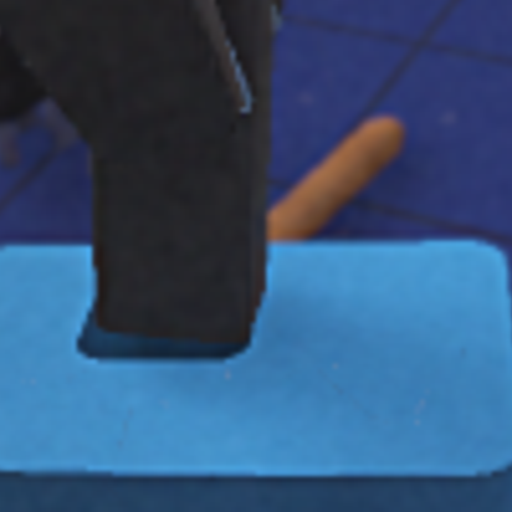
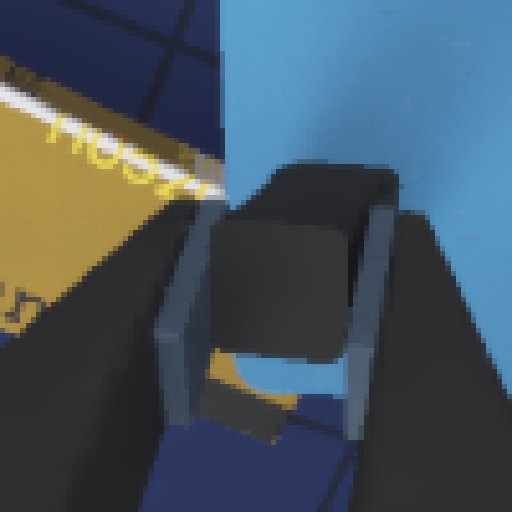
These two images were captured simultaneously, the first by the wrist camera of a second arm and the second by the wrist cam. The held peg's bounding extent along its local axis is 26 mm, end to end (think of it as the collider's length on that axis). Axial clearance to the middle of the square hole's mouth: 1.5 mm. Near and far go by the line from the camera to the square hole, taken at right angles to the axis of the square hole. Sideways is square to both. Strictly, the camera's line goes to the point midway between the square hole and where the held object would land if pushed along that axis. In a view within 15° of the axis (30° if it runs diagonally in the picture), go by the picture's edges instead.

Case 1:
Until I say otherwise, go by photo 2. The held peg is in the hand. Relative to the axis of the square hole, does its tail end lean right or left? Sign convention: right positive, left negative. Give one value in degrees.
-6

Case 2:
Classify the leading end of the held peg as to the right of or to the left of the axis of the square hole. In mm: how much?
Right, 0.4 mm

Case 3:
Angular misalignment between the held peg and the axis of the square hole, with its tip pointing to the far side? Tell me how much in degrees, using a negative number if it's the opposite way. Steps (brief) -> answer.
Tip at [341, 220]
20 mm back along its center line: [294, 273]
If it were straight, that would be at [311, 294]
The difference has a component of 12.6 px to the near side
At about 11.39 px/mm, that's 12.6 / 11.39 = 1.1 mm
Its tail end leans asin(1.1 / 20) = 3° that way, so its tip points to the far side
=> +3

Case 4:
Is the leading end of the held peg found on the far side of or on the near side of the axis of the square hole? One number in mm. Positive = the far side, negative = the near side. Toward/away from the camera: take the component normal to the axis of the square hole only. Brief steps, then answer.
Photo 2: tip at [341, 220], square hole at [334, 227]
Photo 1: tip at [183, 302], square hole at [171, 313]
Let g be the gap along the axis, d the offset away from photo 2's camera, and s the offset to the right in photo 2
s ≈ 0.4 mm
In photo 2 it looks -0.9 mm out along the axis: 0.33 g + 0.94 d = -0.9
In photo 1 it looks 0.7 mm out along the axis: 0.86 g + 0.3 d - 0.42 s = 0.7
Solving: g = 1.5 mm, d = -1.5 mm
=> -1.5
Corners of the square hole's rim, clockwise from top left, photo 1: [104, 270], [265, 269], [247, 360], [69, 359]
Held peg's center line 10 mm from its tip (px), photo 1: [183, 172]
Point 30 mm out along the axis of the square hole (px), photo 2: [283, 347]
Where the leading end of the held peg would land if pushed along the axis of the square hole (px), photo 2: [343, 215]
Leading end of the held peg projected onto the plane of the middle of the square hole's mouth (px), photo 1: [185, 319]

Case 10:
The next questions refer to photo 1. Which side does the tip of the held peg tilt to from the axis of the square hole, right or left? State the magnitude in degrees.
Left, 6°

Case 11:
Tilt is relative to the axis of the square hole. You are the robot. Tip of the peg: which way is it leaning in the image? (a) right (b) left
b
